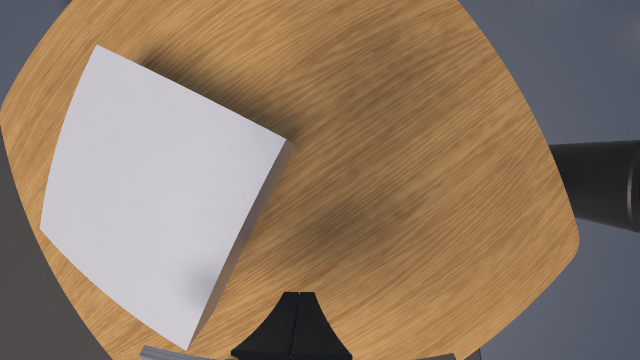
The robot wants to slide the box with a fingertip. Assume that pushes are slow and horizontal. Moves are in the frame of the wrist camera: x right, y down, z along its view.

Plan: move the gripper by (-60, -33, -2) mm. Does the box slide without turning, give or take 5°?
Yes.
